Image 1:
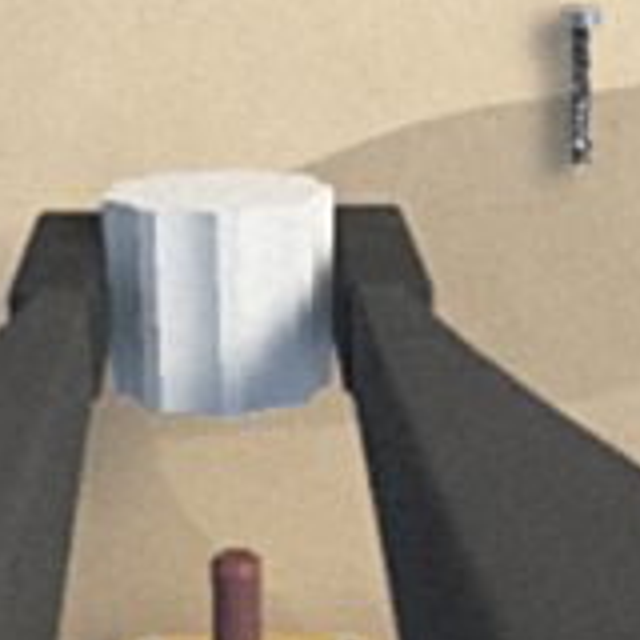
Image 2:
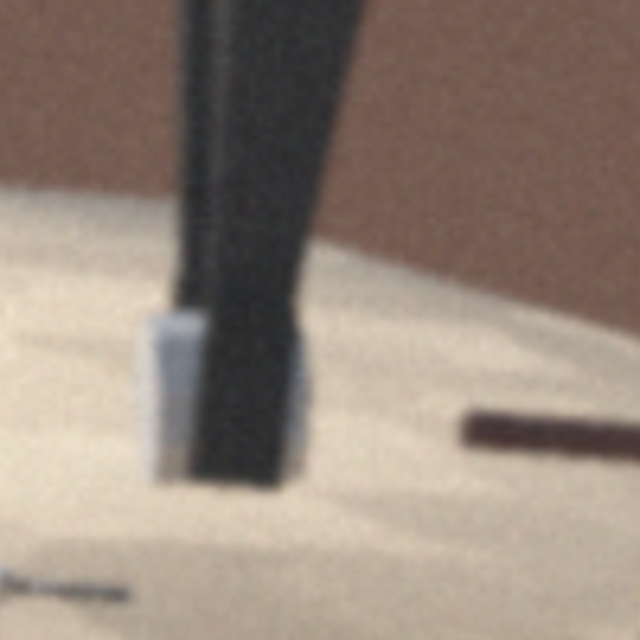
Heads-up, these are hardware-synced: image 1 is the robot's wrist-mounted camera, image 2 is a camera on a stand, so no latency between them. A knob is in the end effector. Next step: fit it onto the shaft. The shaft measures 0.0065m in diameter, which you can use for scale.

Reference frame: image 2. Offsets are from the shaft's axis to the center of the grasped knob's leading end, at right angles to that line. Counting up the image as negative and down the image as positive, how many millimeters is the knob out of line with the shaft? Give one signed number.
-2.4 mm

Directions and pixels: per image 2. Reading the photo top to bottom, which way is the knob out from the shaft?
Toward the top

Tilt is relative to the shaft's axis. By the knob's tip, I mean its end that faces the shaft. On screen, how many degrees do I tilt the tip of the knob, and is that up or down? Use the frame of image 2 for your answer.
6°, down

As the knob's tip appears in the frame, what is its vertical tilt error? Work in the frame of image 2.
Tip tilted up

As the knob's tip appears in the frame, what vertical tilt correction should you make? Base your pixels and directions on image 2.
Tip tilted down

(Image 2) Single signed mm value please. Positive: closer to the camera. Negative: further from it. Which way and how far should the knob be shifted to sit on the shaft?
-1.6
